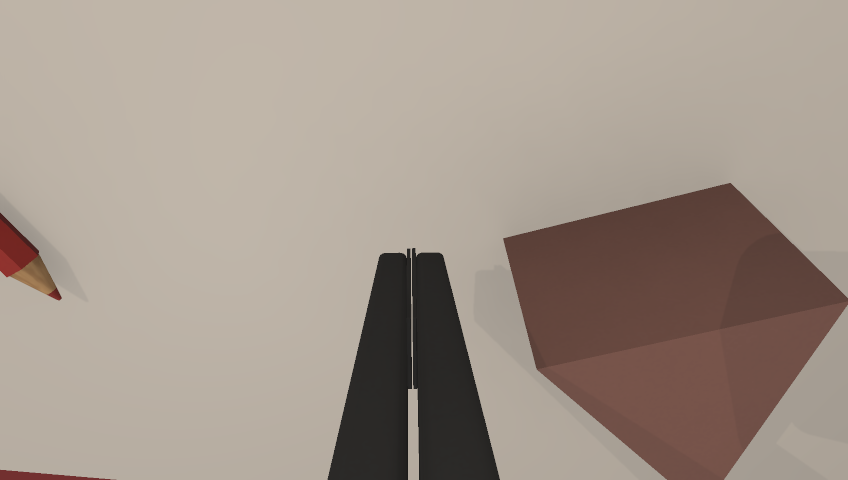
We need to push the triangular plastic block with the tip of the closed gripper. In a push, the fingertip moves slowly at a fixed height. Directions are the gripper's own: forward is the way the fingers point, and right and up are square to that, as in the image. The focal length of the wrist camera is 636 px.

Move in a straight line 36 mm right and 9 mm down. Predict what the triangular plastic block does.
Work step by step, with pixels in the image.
The push goes from (411, 281) to (602, 317).
In the image, it goes mostly right.
The center of mass is at (652, 324). Projected to the push's height, it's at (655, 328).
The push's line passes through the center of mass.
Pushing right, through the center of mass, slides it with almost no turn.
Answer: It slides along with almost no turn.
